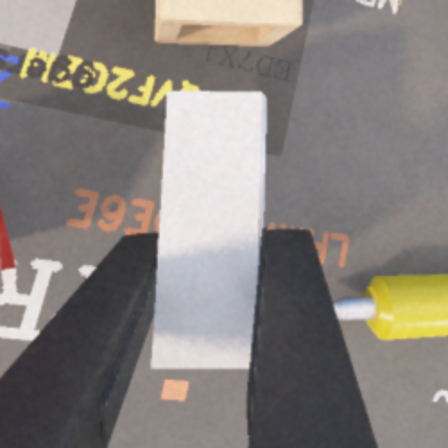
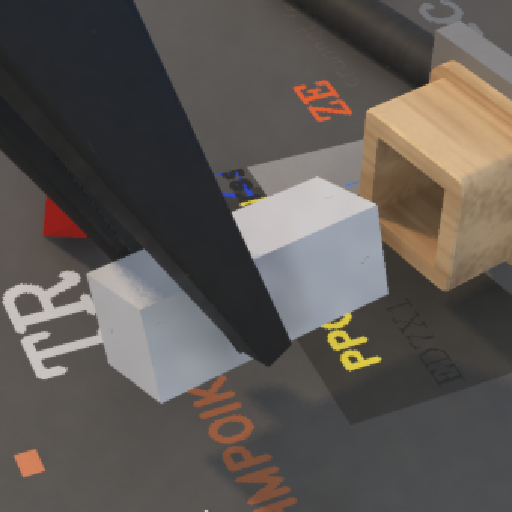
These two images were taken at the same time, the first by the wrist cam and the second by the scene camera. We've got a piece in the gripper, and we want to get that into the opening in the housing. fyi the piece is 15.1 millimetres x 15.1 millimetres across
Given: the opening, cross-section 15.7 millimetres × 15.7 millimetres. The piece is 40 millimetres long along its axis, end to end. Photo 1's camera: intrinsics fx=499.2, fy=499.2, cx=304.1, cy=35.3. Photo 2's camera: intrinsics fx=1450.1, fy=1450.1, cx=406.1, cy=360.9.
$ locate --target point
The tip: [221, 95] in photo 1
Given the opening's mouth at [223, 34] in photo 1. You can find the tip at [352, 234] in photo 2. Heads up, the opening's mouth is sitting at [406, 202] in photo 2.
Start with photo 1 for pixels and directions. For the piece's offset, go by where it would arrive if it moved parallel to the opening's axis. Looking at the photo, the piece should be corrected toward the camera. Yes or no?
Yes
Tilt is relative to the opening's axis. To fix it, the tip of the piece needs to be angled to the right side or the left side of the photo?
It needs to be angled to the left side.
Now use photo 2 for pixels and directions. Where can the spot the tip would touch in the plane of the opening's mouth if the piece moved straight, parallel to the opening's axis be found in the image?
[404, 209]
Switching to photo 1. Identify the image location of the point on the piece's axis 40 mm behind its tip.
[211, 343]
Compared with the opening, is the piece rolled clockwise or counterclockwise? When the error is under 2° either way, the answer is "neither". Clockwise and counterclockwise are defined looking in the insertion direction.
counterclockwise
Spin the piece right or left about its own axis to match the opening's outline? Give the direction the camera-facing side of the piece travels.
right
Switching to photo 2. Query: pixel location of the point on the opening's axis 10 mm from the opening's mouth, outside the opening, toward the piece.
[356, 226]
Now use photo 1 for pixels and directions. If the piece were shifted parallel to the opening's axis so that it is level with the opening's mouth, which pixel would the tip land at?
[221, 36]
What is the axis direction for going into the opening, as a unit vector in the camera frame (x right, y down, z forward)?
[-0.02, -0.98, 0.18]
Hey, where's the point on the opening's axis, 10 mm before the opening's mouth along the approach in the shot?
[223, 90]
